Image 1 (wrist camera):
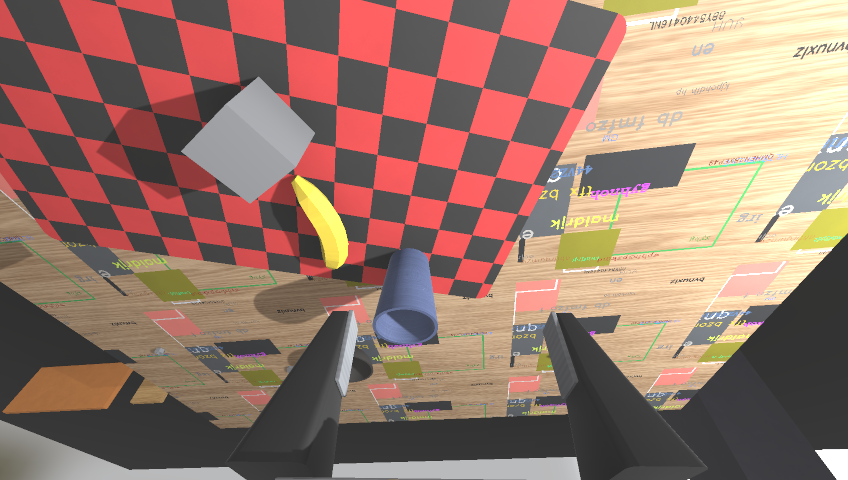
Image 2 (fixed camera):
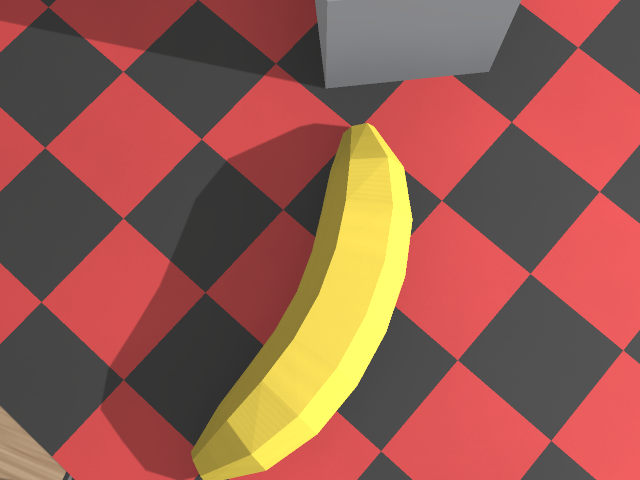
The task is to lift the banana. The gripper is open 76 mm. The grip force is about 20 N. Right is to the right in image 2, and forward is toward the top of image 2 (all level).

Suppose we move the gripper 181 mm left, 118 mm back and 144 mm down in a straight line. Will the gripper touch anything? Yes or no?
Yes
